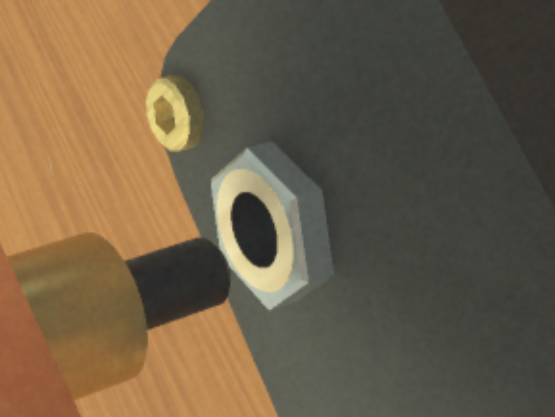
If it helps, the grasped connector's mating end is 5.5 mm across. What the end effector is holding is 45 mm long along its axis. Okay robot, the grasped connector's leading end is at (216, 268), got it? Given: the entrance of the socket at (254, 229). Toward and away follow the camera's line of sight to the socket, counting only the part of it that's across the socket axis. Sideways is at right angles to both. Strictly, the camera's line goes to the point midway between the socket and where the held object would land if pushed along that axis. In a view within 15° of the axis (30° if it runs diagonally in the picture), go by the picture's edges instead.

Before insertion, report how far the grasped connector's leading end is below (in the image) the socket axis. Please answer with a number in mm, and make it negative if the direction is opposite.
2
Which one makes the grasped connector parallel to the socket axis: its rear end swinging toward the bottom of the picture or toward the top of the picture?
Up
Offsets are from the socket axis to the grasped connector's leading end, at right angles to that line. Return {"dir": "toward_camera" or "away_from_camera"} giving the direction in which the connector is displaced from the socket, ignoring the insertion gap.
{"dir": "away_from_camera"}
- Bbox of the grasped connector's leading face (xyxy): [202, 244, 231, 291]
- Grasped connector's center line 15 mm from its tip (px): (62, 319)
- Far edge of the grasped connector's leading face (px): (204, 271)
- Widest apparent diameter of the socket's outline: 79 px
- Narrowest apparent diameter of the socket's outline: 42 px
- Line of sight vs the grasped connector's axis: 57.3 degrees
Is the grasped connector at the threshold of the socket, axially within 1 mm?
No
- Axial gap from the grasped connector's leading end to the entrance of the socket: 3 mm
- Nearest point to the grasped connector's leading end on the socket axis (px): (222, 238)
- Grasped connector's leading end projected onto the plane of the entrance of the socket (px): (248, 258)
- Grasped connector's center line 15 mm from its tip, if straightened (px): (60, 314)
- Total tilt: 1.6 degrees
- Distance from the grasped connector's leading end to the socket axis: 3 mm
